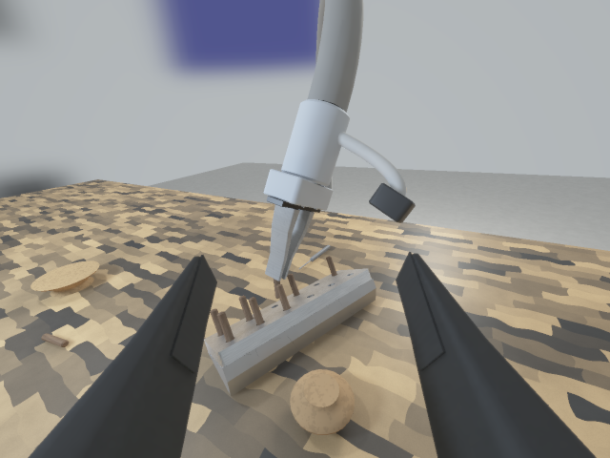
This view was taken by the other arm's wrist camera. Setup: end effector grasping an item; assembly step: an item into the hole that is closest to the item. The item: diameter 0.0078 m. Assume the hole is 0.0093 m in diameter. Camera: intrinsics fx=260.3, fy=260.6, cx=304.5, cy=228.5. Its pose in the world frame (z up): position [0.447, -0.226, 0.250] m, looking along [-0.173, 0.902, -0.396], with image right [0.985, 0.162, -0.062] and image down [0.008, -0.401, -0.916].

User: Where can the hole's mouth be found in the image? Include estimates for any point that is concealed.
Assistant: (274, 306)
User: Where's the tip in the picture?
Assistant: (278, 298)
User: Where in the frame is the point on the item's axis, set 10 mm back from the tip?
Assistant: (277, 289)
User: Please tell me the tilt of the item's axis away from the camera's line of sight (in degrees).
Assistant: 81
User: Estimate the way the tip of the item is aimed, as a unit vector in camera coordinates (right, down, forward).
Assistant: [0.12, 0.99, -0.08]
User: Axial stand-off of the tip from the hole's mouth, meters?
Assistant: 0.0081 m
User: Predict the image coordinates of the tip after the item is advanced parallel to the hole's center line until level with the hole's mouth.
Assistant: (280, 304)
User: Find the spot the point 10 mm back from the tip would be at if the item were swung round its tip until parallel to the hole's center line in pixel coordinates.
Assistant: (275, 290)
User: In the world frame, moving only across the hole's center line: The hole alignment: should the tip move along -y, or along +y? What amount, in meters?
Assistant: Unclear from this view: probably between 0.0090 m -y and 0.0010 m +y. I'd look again from closer, or from another side.
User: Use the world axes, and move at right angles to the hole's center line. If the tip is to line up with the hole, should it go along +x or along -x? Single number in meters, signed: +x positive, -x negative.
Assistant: -0.0074
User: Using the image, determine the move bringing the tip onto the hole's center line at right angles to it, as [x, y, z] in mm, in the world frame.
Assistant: [-7.4, -2.0, -2.1]
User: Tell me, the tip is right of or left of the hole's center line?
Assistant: right
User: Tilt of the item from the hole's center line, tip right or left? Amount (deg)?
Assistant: 13 deg left
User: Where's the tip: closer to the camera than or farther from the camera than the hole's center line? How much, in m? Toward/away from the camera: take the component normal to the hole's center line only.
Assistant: Can't tell exactly from this view: somewhere between 0.0180 m closer and 0.0030 m farther. A closer look or another angle would help.
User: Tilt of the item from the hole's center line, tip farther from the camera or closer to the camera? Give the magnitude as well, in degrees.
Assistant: Can't tell exactly from this view: somewhere between 25 deg closer and 11 deg farther. I'd look again from closer, or from another side.
